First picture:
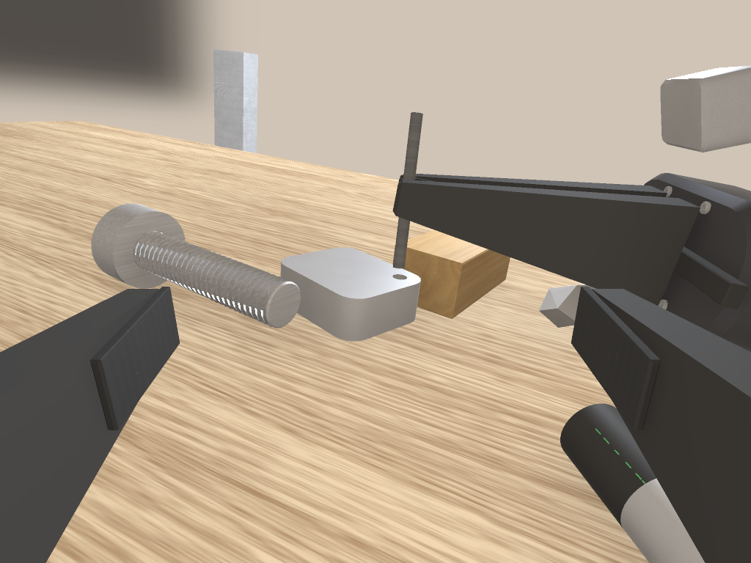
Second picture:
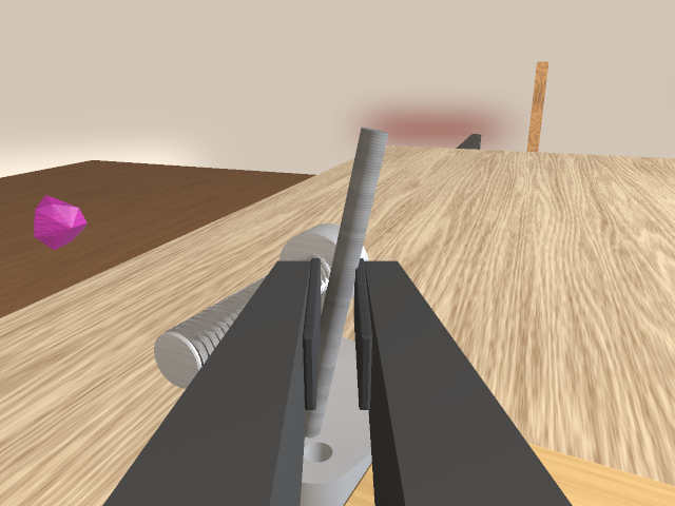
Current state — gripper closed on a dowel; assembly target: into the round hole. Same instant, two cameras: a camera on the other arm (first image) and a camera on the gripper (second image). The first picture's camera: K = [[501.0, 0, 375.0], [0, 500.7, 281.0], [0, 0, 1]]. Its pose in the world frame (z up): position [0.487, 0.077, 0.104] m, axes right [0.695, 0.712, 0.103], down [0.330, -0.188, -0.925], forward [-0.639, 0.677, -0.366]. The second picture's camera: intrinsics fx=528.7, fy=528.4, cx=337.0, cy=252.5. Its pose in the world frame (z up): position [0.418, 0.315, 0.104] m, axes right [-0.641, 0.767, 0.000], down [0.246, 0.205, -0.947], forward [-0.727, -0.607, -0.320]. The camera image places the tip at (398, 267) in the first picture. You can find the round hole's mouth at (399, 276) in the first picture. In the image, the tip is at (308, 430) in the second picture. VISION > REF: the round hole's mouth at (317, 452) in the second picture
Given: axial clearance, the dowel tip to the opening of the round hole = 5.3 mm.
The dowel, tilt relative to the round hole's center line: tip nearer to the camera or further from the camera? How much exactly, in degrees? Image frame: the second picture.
0°
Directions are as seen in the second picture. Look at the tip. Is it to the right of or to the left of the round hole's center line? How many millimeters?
2.0 mm left
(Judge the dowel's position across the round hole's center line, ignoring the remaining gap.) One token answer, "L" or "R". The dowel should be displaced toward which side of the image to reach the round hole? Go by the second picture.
R
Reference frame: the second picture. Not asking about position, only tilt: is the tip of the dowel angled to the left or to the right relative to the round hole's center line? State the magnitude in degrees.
12° left
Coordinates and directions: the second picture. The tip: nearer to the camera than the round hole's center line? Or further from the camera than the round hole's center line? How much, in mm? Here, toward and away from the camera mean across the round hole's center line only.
1.2 mm further
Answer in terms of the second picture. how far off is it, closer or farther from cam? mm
farther, 1.2 mm
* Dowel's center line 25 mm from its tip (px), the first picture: (405, 213)
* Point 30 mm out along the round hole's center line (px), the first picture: (407, 215)
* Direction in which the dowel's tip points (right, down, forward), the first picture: [-0.11, 0.98, 0.17]
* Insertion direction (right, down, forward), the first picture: [-0.10, 0.92, 0.37]
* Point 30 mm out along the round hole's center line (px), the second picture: (316, 336)
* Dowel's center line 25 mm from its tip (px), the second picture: (329, 334)
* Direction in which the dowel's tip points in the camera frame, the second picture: [-0.20, 0.93, 0.30]
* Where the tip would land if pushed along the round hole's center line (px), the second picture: (308, 448)
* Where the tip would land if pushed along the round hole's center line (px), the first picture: (397, 278)
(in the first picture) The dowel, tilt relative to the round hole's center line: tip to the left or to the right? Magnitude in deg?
1° right
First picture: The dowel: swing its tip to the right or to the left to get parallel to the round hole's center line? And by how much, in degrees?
1° left
